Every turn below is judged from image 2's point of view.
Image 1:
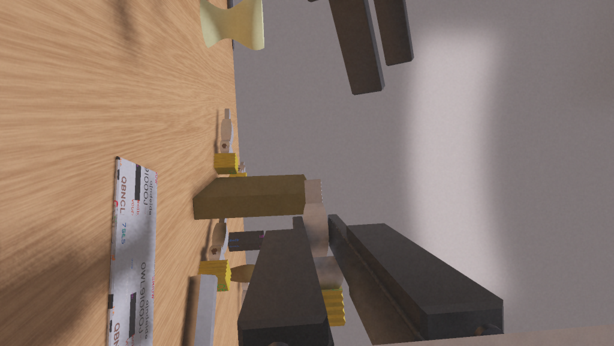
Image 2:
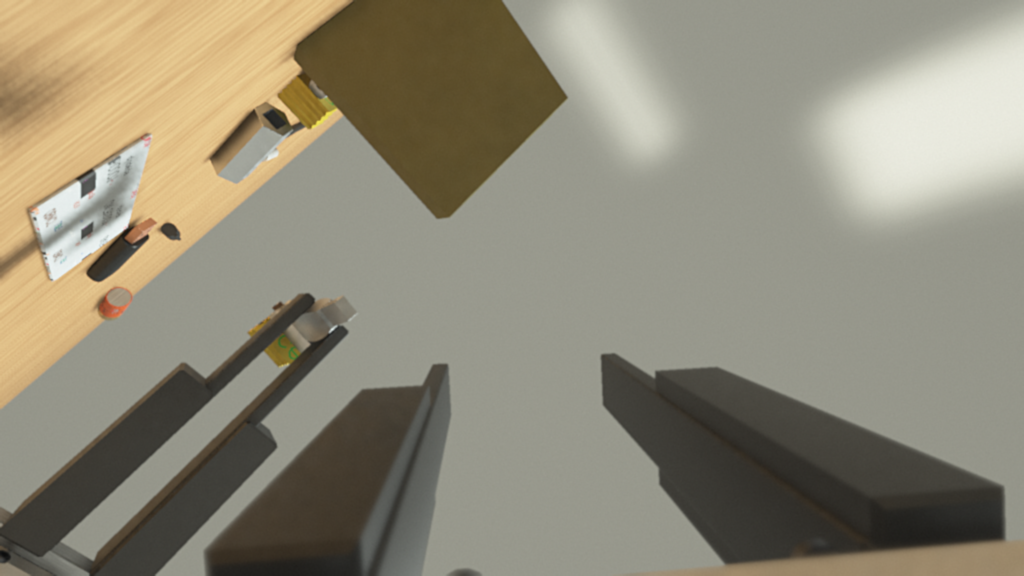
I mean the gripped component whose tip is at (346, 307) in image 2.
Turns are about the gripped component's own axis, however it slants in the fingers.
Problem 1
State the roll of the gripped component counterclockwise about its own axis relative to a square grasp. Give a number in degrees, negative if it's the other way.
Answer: -7
